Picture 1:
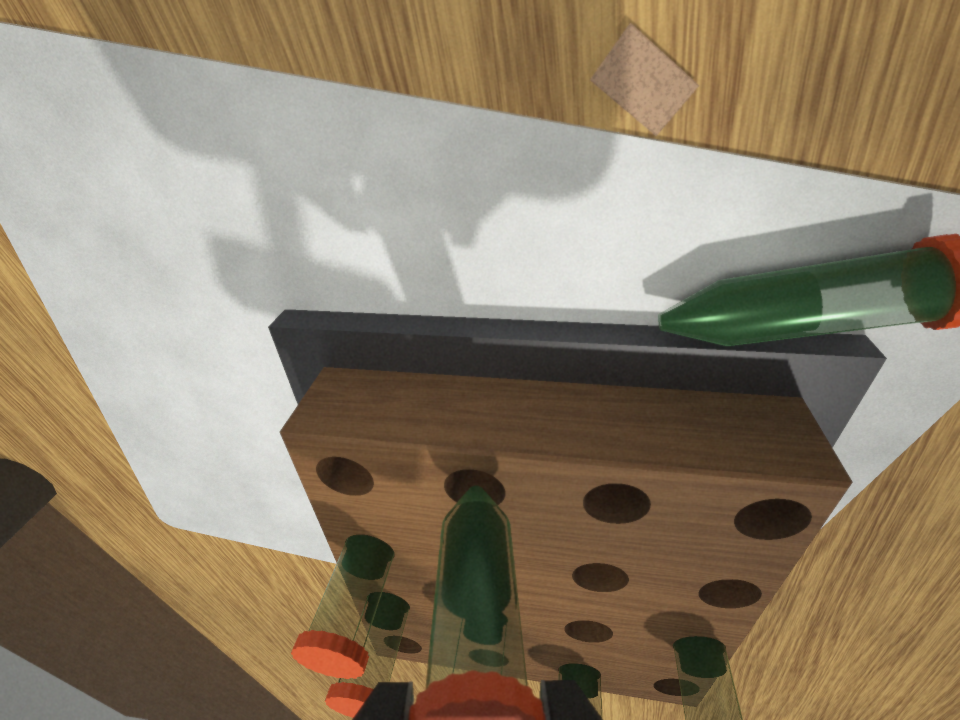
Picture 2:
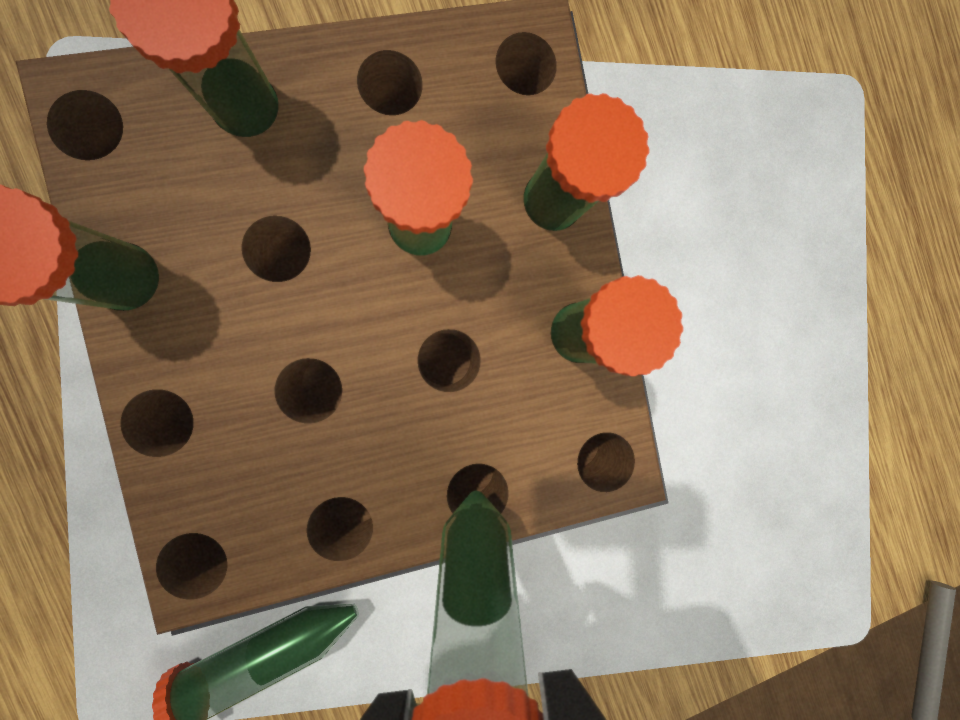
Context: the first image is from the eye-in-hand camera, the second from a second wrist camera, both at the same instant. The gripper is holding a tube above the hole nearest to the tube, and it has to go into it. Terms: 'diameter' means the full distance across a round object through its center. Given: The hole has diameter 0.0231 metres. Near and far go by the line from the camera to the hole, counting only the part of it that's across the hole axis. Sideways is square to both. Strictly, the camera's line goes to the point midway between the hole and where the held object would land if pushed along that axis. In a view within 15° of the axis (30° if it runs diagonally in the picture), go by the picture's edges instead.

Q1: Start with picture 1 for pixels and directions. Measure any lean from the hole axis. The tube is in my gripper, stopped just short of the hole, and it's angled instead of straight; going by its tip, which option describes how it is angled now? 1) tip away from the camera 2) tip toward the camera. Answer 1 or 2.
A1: 1
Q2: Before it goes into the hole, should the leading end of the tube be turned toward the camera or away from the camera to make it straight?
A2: toward
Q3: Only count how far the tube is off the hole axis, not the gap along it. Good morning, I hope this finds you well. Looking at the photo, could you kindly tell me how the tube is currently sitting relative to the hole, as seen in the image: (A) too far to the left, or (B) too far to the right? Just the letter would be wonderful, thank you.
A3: B
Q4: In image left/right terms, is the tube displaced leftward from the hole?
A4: No
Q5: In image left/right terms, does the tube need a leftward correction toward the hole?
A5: Yes
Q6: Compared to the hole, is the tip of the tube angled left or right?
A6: Left.
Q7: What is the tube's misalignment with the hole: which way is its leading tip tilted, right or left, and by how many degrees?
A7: Left, 7 degrees
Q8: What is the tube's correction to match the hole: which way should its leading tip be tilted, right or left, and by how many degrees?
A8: Right, 7 degrees
